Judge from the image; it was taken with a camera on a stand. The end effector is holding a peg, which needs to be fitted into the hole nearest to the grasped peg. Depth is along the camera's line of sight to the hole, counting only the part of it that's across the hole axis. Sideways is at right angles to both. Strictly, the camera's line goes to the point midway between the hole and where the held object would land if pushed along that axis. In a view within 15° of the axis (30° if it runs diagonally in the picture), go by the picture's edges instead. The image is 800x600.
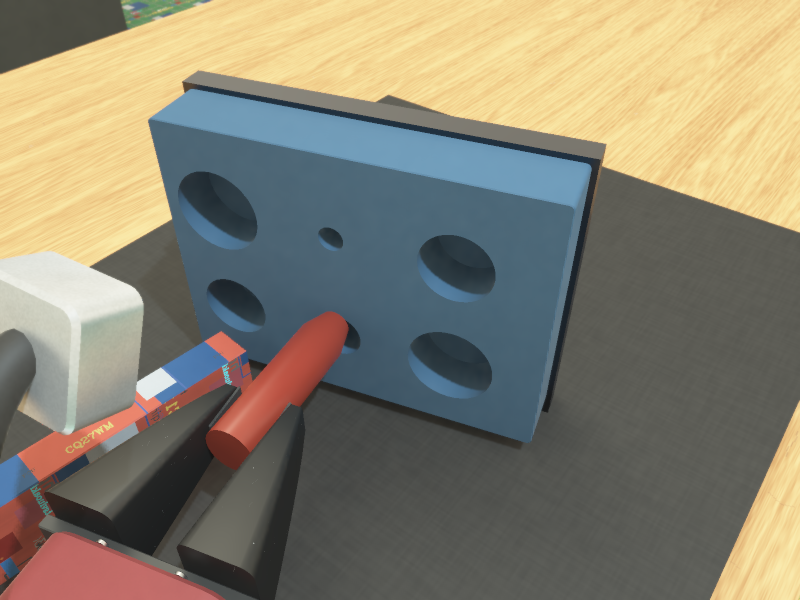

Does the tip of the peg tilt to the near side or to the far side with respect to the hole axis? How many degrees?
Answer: 0.7° to the far side
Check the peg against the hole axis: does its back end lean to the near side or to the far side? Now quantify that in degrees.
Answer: 0.7° to the near side
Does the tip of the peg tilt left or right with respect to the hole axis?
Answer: Right
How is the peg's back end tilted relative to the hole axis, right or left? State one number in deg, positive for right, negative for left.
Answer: -4.0
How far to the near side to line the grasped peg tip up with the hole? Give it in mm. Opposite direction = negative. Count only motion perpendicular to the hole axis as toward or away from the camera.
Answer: -7.9
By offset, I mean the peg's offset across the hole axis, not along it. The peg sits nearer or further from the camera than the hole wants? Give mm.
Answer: Nearer, 7.9 mm.
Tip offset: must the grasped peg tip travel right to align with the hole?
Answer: Yes
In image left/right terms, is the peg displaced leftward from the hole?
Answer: Yes
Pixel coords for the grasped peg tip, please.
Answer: (334, 324)
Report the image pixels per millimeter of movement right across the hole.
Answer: 1.9
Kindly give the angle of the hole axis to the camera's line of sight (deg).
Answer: 50.1
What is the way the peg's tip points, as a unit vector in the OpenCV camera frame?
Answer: [0.42, -0.57, 0.71]
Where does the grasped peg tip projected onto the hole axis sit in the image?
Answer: (336, 337)
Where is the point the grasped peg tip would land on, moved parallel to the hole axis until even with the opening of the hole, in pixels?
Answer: (336, 321)
